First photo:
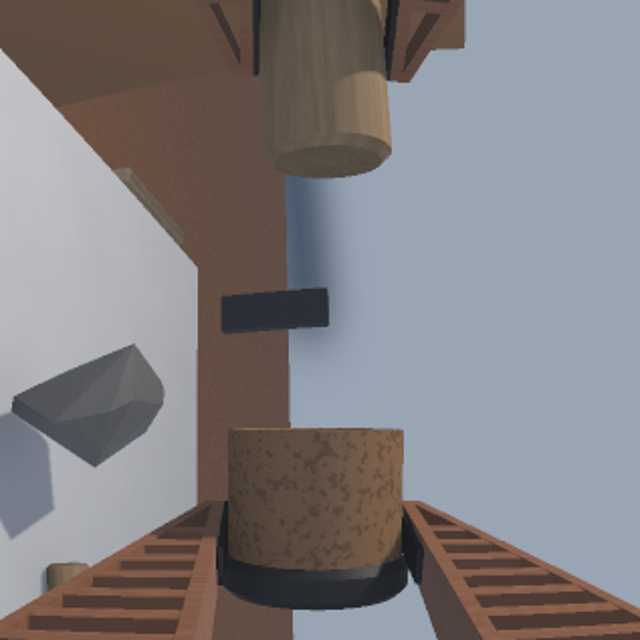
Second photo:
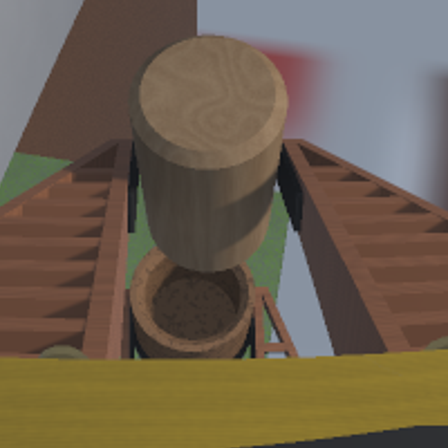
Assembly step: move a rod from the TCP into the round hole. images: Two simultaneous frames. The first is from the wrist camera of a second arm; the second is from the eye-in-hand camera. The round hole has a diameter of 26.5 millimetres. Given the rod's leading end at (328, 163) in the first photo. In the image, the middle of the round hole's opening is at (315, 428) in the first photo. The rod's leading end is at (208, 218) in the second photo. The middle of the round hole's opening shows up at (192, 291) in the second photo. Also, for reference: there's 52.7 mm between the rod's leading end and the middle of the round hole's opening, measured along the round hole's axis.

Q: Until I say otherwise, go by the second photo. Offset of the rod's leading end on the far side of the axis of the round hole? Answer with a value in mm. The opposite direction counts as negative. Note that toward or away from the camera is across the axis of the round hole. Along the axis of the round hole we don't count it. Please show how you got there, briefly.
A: The second photo: tip at (208, 218), round hole at (192, 291)
The first photo: tip at (328, 163), round hole at (315, 428)
Let g be the gap along the axis, d the offset away from the second photo's camera, and s the offset to the right in the second photo
s ≈ 2.7 mm
In the second photo it looks 15.4 mm out along the axis: 0.36 g + 0.93 d - 0.02 s = 15.4
In the first photo it looks 52.6 mm out along the axis: 1.0 g + 0.02 d = 52.6
Solving: g = 52.7 mm, d = -3.8 mm
So: -3.8
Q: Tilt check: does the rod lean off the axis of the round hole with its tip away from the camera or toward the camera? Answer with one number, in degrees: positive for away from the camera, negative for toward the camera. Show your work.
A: If it were straight, the rod would be seen about 26° from end-on
It's seen about 24° from end-on
Its tail end leans 26 - 24 = 2° toward the camera, so its tip points away from the camera
So: 2
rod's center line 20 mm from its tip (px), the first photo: (323, 73)
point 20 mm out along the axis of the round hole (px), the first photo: (315, 326)
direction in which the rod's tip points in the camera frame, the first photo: [0.03, 0.99, 0.14]
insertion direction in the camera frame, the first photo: [0.00, 0.99, 0.11]
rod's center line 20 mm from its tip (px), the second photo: (208, 175)
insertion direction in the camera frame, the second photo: [0.00, 0.55, 0.84]
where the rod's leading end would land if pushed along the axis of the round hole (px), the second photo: (202, 304)
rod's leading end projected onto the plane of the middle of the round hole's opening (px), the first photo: (329, 429)
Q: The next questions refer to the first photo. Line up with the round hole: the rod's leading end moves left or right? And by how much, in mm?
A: 2.7 mm left
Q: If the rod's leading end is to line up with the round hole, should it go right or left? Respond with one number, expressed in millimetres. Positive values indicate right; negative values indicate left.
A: -2.7
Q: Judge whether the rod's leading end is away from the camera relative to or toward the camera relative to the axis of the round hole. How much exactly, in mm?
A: 3.5 mm toward
